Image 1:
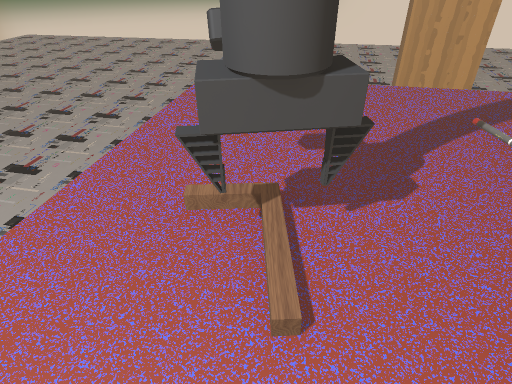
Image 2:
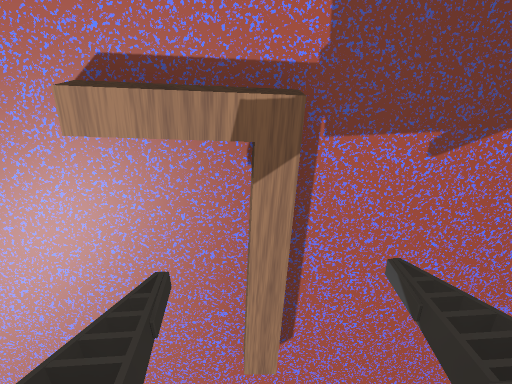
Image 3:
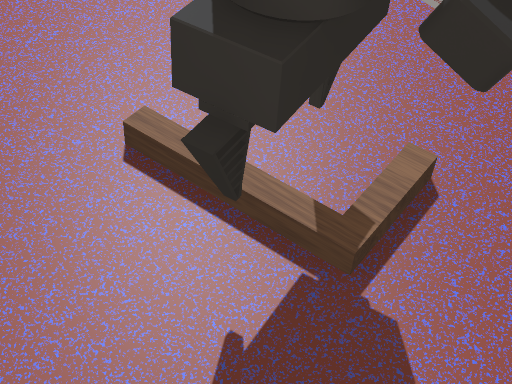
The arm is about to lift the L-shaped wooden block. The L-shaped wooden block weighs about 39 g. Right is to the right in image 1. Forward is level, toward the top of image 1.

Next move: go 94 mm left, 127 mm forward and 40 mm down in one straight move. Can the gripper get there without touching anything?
Yes.
